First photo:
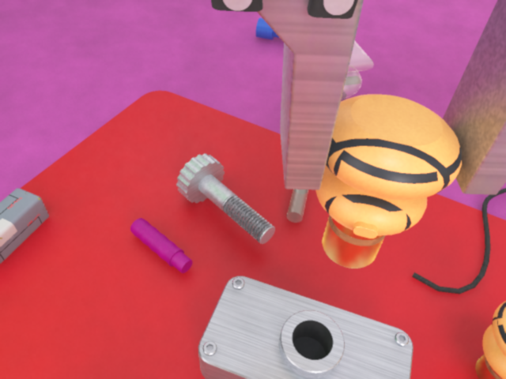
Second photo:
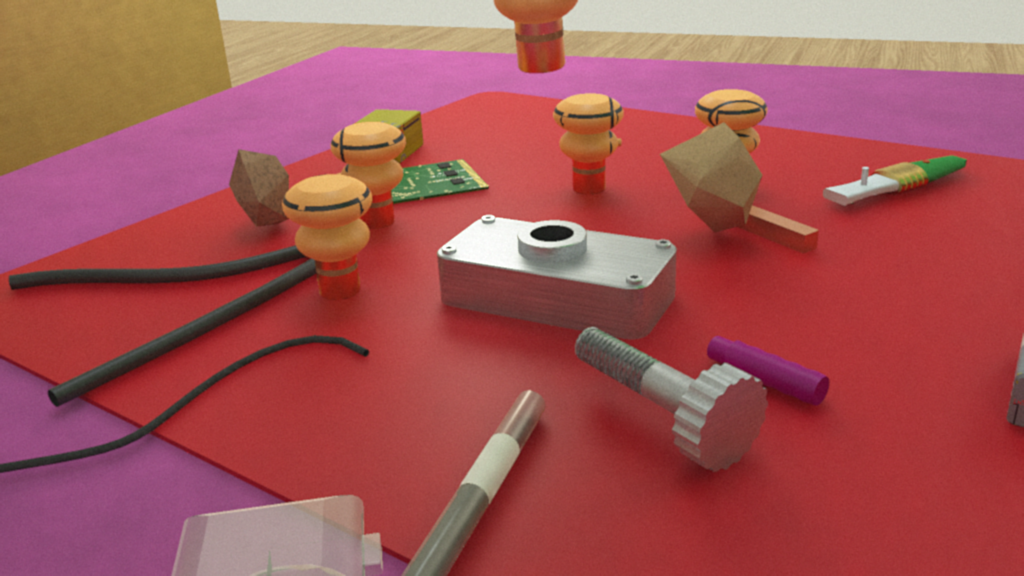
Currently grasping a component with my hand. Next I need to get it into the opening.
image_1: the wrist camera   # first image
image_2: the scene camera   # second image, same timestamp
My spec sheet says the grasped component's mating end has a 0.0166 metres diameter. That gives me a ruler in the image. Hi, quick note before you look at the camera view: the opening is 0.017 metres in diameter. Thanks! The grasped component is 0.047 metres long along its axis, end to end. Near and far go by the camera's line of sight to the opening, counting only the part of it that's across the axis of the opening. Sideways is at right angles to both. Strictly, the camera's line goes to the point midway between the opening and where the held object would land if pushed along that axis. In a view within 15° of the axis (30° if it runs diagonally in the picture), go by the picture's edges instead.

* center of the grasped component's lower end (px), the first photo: (348, 247)
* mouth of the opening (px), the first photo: (312, 339)
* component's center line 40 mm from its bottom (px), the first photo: (387, 141)
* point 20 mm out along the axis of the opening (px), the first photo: (320, 316)
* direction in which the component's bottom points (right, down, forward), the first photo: [-0.08, 0.73, 0.68]
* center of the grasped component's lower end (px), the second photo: (541, 66)
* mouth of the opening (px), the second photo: (551, 233)
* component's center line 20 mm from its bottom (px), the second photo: (537, 8)
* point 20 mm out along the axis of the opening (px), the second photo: (550, 183)
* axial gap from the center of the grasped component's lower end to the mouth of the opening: 63.5 mm
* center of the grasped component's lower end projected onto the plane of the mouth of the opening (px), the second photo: (547, 234)
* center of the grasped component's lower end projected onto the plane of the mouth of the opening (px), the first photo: (316, 337)
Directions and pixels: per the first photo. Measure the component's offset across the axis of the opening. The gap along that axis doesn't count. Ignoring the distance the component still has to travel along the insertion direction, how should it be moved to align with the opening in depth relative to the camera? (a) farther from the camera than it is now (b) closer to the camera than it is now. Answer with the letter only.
b
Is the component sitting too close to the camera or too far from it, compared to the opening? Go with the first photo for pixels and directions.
Too far
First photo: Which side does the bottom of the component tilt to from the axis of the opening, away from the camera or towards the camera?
towards
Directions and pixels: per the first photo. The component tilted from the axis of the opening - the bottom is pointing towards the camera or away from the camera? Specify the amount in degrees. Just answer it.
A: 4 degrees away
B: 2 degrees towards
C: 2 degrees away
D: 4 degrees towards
D
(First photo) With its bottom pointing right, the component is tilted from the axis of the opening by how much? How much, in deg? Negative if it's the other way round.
0
